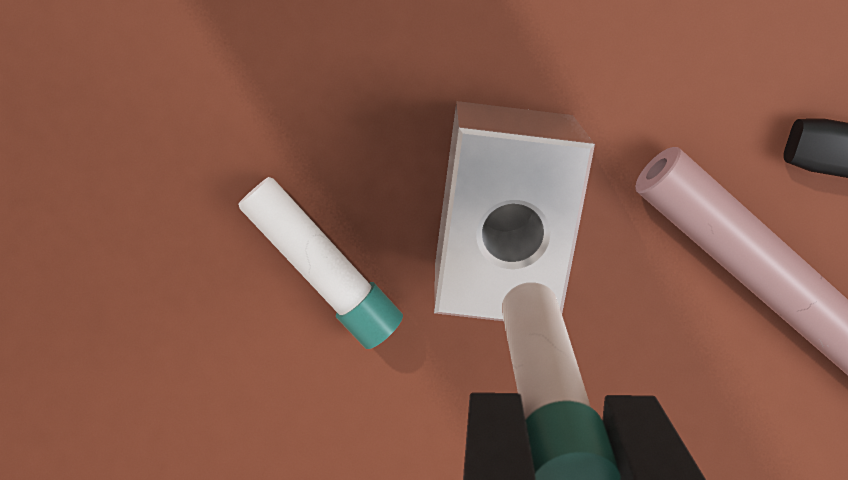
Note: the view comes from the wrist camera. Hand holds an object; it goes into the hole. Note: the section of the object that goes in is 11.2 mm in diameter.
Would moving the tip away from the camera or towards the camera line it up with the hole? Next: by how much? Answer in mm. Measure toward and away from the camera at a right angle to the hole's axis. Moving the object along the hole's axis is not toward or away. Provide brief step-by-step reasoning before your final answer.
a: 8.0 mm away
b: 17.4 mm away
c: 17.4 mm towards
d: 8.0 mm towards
Tip at (528, 303), hole at (513, 235)
Gap along the axis ≈ 19.3 mm
Pushed straight in, it lands at (520, 268)
Its miss has a component of 33.6 px away from the camera
Scale that way ≈ 4.2 px/mm
Offset = 33.6 / 4.2 = 8.0 mm
So: d
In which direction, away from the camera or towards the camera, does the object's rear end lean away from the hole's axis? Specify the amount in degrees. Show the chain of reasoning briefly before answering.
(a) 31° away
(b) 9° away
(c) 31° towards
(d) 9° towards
If it were straight, the object would be seen about 25° from end-on
It's seen about 34° from end-on
Its rear end leans 34 - 25 = 9° away from the camera, so its tip points towards the camera
So: b
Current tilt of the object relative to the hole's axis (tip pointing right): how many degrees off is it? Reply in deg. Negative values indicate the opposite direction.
0
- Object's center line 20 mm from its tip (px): (544, 363)
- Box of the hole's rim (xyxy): [482, 205, 544, 264]
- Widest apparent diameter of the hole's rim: 63 px
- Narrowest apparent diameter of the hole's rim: 58 px
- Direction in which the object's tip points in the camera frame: [-0.02, -0.47, 0.88]
